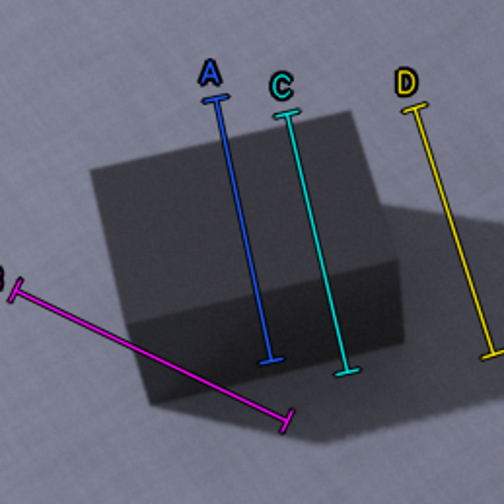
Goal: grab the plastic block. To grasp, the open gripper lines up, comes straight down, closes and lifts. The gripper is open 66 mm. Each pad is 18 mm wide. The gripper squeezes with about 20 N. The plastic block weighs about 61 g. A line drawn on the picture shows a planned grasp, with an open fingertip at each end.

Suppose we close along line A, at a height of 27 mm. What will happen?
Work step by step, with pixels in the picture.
Open fingertips: [215, 98] and [271, 361]
Way in: clear.
The fingers overlap it by 5 mm from their tips.
Width at the pads: 38 mm
Once gripped, the pads press on it head-on.
Weight: about 61 g
Center of mass: [250, 258], 0 mm horizontally from the middle of where it's gripped
The pads can hold that.
Answer: It's held firmly, and lifts cleanly.
